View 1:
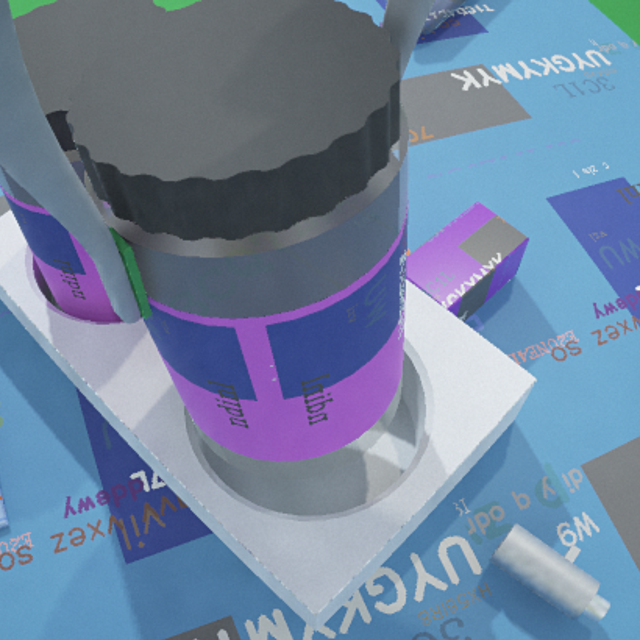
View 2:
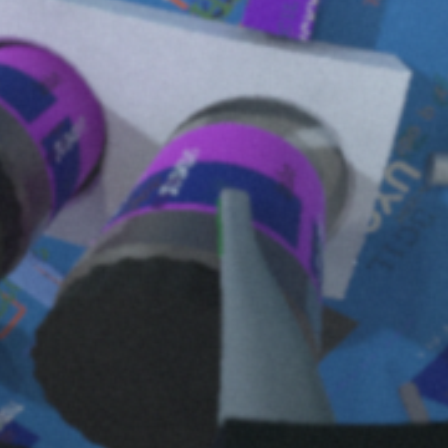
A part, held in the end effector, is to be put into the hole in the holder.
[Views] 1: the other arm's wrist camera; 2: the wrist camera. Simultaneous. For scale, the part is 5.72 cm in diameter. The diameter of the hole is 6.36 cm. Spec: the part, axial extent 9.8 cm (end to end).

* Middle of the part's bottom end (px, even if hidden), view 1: (294, 383)
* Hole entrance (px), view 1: (309, 400)
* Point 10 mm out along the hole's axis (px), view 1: (309, 382)
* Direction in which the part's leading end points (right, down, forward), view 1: [0.06, 0.52, 0.85]
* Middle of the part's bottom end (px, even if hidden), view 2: (238, 189)
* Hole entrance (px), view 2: (254, 188)
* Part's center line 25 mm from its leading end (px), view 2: (226, 225)
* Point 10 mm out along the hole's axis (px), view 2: (254, 201)
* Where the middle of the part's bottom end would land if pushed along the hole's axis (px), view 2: (239, 186)
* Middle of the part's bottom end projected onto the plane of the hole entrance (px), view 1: (294, 388)

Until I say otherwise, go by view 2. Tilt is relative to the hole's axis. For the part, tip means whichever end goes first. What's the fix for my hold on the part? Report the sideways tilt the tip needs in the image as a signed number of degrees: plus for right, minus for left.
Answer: -5°

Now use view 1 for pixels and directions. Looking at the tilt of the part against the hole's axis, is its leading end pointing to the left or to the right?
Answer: Right

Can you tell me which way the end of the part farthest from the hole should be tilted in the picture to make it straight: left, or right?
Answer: Right

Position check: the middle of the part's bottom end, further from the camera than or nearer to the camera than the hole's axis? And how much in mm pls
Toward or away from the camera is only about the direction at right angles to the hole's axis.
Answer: 4 mm further

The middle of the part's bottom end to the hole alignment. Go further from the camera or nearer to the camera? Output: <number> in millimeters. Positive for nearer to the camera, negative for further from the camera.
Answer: +4
